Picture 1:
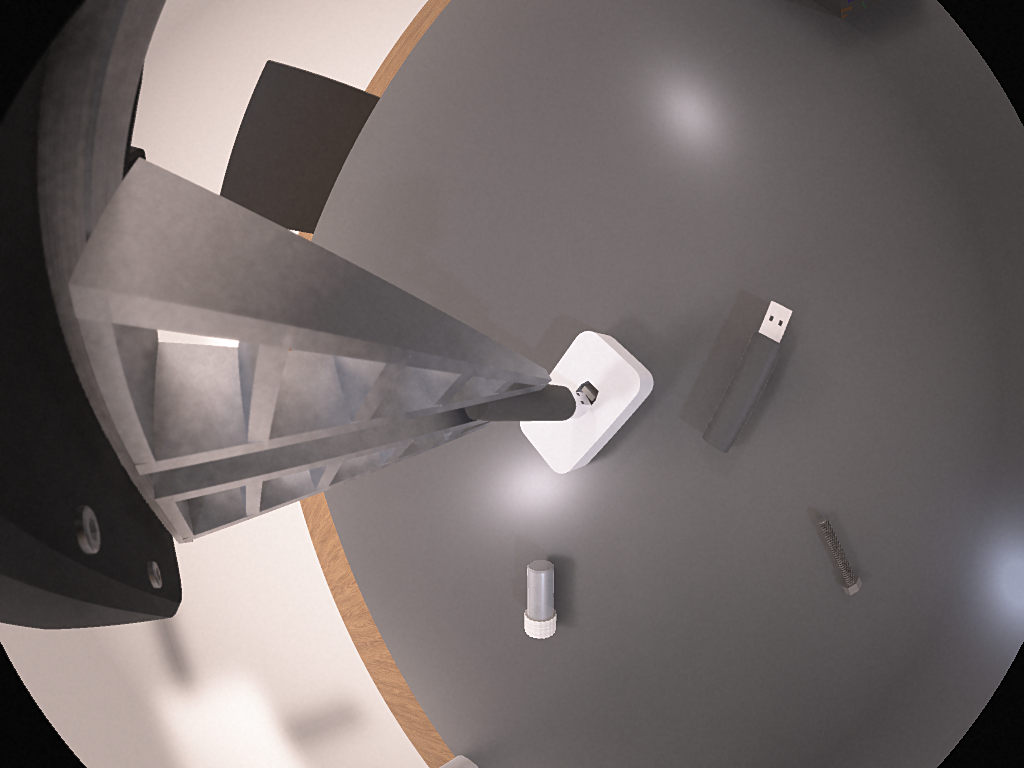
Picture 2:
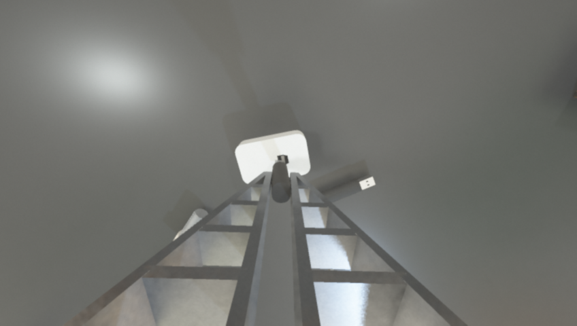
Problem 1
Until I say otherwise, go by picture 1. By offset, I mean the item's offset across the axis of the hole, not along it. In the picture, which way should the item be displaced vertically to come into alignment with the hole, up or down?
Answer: Up
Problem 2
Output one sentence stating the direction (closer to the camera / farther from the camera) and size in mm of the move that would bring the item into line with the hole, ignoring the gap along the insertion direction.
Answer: Move it 1.0 mm closer to the camera.
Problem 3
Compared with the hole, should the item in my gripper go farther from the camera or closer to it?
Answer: It should go closer to the camera.
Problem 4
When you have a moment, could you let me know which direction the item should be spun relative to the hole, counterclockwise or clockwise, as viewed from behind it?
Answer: Counterclockwise
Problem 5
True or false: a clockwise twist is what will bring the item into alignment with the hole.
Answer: False
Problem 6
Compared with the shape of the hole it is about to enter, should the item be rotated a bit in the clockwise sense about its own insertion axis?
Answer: No
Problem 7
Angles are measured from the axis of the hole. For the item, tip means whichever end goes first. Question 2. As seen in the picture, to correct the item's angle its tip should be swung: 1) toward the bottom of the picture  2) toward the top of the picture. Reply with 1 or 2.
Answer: 2
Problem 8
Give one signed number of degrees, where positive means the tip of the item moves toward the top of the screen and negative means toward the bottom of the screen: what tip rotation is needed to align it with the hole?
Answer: 5
